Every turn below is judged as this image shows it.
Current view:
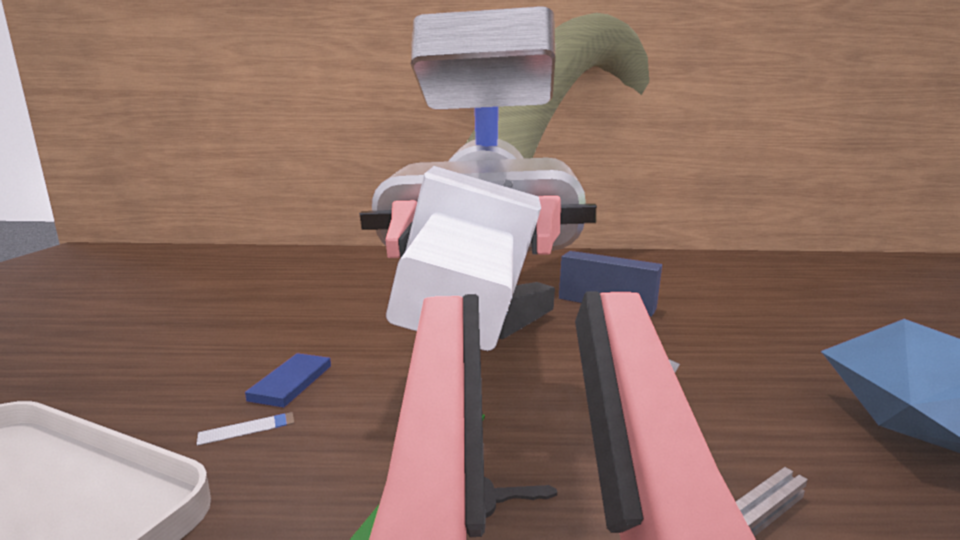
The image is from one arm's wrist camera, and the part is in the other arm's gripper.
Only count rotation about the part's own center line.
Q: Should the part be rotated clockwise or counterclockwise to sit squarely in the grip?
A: counterclockwise
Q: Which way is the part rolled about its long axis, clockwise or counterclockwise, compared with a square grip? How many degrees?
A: 18 deg clockwise
